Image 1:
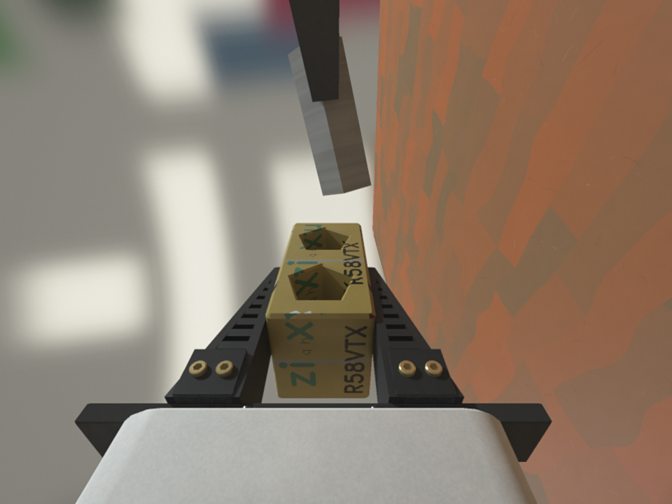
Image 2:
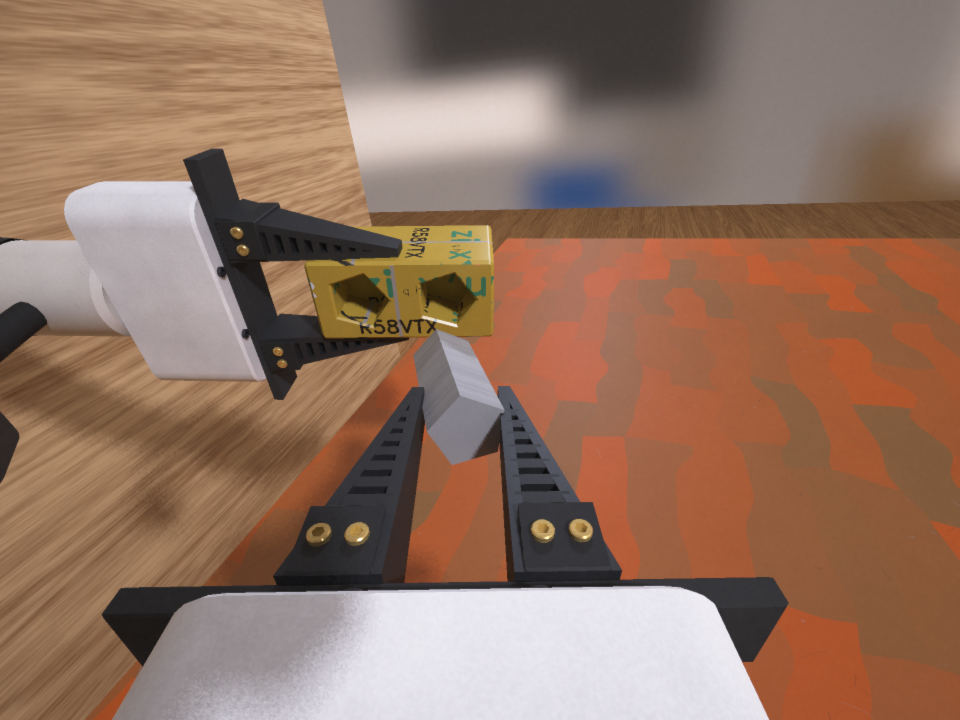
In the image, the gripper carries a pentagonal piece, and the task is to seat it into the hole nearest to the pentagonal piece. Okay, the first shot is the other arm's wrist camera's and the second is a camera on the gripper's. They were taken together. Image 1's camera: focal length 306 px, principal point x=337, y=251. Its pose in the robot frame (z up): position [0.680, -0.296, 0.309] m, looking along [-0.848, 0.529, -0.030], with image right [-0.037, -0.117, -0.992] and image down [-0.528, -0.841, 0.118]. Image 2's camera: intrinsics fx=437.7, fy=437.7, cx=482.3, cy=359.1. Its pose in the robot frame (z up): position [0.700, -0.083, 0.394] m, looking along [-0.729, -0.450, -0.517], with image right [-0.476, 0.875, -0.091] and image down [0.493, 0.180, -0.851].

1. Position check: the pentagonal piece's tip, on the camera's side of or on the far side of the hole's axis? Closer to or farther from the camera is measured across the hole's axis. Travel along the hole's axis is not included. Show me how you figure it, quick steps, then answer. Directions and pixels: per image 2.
Image 2: leading end at x=442, y=356, hole at x=446, y=300
Image 1: leading end at x=347, y=189, hole at x=324, y=238
Let g be the gap along the axis, d the offset away from image 2's camera, and s the offset to the right in image 2
s ≈ 1.2 mm
In image 2 it looks 24.6 mm out along the axis: 0.48 g + 0.88 d - 0.01 s = 24.6
In image 1 it looks 24.8 mm out along the axis: 0.9 g - 0.09 d + 0.44 s = 24.8
Solving: g = 28.2 mm, d = 12.6 mm
Answer: Far side
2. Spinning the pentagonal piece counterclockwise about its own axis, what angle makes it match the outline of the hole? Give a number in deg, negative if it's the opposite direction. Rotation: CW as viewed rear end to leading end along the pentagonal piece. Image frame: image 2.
-27
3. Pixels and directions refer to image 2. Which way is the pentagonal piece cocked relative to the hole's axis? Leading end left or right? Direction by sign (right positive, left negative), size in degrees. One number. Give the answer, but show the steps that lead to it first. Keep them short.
Leading end at x=442, y=356
50 mm back along its center line: x=461, y=409
If it were straight, that would be at x=434, y=438
The difference has a component of 23.0 px right
At about 2.85 px/mm, that's 23.0 / 2.85 = 8.1 mm
Its rear end leans asin(8.1 / 50) = 9° that way, so its leading end points left
Answer: -9
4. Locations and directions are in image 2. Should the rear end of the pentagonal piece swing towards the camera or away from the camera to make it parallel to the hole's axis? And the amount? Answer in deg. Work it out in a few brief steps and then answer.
Leading end at x=442, y=356
50 mm back along its center line: x=461, y=409
If it were straight, that would be at x=434, y=438
The difference has a component of 26.1 px towards the camera
At about 2.04 px/mm, that's 26.1 / 2.04 = 12.8 mm
Its rear end leans asin(12.8 / 50) = 15° that way, so its leading end points away from the camera
Answer: Away, 15°
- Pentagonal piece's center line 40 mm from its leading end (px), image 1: x=329, y=106
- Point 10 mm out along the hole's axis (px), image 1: x=324, y=222
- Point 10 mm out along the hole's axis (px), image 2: x=445, y=311
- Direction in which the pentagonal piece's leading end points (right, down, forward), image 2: [-0.21, -0.38, 0.90]
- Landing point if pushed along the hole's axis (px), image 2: x=446, y=323
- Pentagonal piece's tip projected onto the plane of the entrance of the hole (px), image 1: x=347, y=239
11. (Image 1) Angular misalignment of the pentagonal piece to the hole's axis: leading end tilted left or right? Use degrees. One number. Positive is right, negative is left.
+13
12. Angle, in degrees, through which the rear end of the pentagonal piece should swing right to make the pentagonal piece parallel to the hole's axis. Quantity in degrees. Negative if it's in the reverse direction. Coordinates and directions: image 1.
+13
